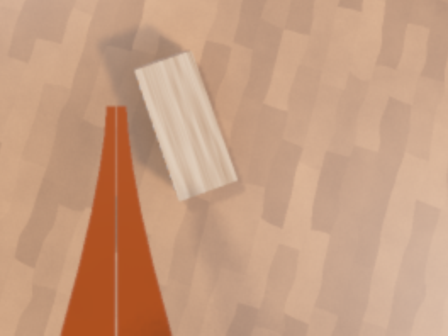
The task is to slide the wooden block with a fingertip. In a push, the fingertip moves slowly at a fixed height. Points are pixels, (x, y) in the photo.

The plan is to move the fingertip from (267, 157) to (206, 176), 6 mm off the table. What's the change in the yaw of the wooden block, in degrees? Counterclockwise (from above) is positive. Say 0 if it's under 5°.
-18

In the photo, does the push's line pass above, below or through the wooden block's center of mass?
Below it

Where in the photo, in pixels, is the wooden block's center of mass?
(182, 121)

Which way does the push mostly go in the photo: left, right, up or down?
left
